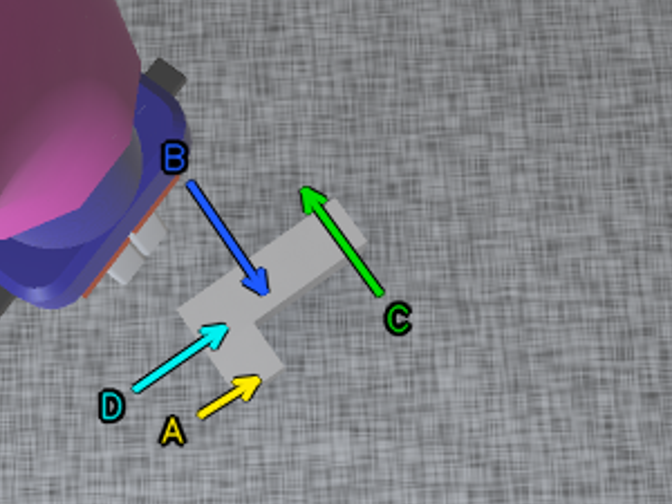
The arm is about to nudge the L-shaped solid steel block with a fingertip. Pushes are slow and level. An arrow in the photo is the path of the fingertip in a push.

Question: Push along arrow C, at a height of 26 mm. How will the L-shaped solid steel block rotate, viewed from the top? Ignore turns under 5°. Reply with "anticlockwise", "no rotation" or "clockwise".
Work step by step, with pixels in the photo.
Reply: The push goes from (379, 293) to (305, 191).
In the photo, it goes mostly up.
The center of mass is at (267, 297).
The push's line passes right of the center of mass.
Pushing up, right of the center of mass, turns it counterclockwise.
Answer: anticlockwise
